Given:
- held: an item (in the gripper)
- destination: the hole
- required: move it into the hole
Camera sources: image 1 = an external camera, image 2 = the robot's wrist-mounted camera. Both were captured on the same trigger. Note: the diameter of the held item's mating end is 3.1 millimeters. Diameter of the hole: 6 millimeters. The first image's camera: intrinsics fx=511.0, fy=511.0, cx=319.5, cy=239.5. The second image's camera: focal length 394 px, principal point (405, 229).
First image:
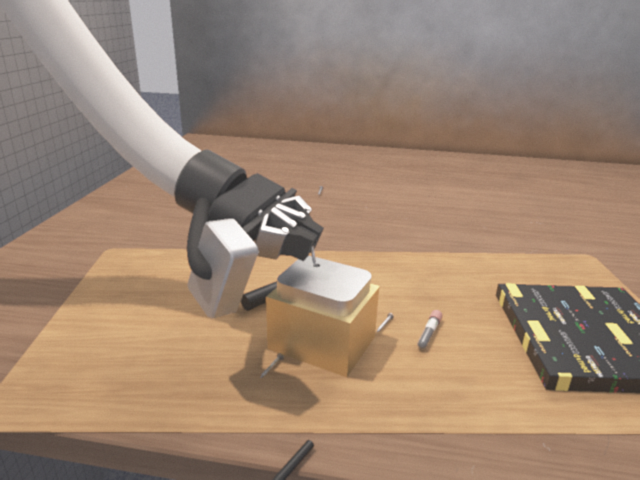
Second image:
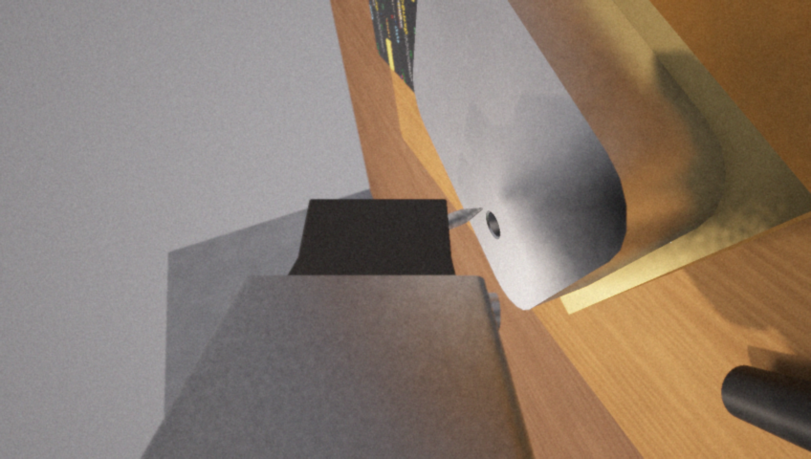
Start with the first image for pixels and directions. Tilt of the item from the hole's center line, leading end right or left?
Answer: right
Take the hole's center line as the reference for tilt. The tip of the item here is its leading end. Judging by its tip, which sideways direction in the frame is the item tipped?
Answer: Right
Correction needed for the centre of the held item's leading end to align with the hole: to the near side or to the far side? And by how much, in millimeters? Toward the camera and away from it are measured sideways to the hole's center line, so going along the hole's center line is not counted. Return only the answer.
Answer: 7.3 mm to the far side
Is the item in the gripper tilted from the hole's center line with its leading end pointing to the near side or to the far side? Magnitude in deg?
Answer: 4° to the far side
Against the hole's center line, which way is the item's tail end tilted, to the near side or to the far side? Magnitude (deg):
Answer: 4° to the near side
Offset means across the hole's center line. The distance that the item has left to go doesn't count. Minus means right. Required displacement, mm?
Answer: -1.4 mm
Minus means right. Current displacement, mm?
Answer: 1.4 mm
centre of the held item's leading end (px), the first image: (314, 266)
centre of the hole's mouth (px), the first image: (316, 265)
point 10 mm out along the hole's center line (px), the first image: (316, 255)
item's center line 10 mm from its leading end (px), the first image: (313, 256)
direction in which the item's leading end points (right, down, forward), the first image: [0.12, 0.86, 0.50]
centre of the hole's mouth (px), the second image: (492, 225)
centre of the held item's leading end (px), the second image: (482, 208)
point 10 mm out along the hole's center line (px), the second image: (452, 239)
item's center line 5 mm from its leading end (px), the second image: (462, 216)
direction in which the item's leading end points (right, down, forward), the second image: [0.89, -0.35, 0.30]
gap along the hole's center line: 3.4 mm
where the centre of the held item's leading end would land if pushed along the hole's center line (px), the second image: (496, 203)
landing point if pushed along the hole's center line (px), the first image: (314, 269)
